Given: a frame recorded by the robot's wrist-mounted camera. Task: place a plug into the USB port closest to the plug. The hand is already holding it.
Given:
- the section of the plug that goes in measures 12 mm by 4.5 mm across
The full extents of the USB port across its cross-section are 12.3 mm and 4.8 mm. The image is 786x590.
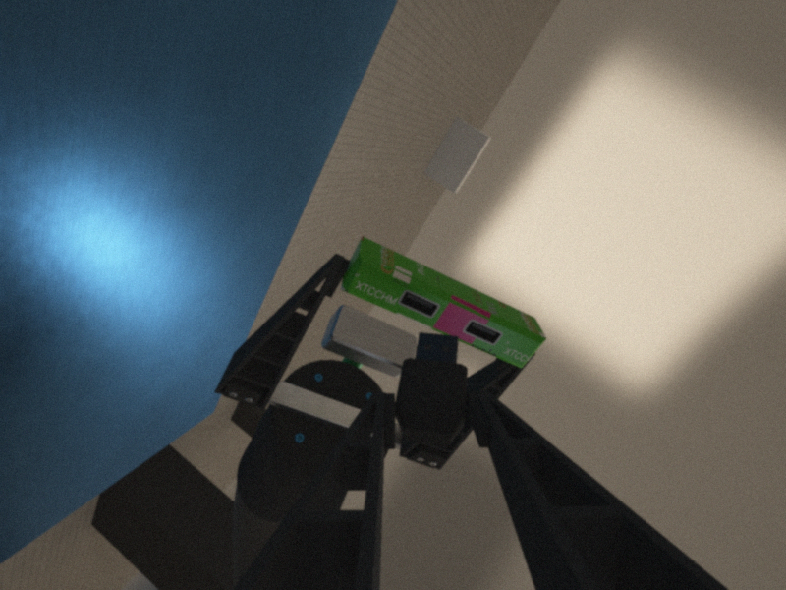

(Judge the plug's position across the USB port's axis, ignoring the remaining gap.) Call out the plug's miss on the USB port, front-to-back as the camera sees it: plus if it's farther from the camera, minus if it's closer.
+3.6 mm
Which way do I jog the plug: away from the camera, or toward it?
toward
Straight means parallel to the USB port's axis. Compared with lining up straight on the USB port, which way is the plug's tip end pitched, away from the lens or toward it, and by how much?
Toward the lens, 12°
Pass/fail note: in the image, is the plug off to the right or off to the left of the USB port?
Off to the right
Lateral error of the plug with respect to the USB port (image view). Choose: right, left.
Right
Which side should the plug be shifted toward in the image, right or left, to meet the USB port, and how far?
Left, 4.6 mm
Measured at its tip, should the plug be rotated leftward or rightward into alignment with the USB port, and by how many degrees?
Leftward, 12°
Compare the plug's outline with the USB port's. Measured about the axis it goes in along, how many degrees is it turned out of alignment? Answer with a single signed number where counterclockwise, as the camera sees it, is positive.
+28 degrees
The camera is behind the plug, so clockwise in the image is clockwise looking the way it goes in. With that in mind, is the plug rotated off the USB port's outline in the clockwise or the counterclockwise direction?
It's rotated off in the counterclockwise direction.
